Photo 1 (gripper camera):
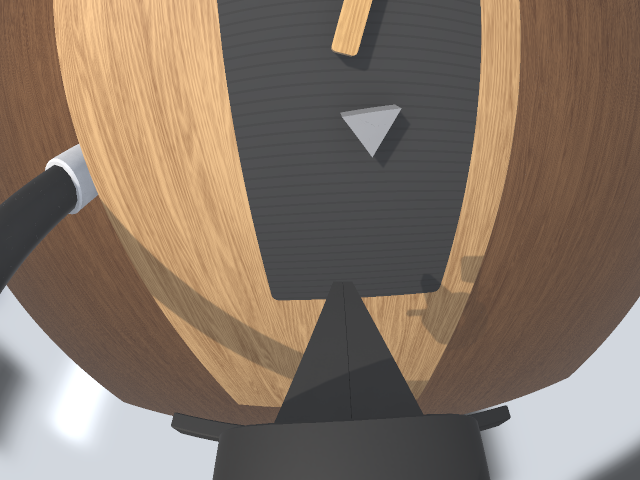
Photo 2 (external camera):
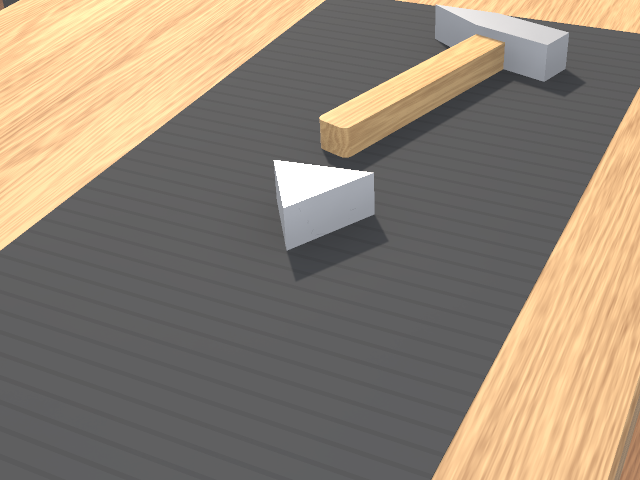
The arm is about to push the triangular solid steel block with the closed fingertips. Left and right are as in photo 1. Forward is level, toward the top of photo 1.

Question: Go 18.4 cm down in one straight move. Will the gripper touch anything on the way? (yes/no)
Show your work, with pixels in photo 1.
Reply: Path of the gripper's tip: (341, 290) to (331, 159)
Height above the table: 17.6 cm to -0.8 cm
After 17.6 cm, a finger hits the table at (331, 166).
Answer: yes
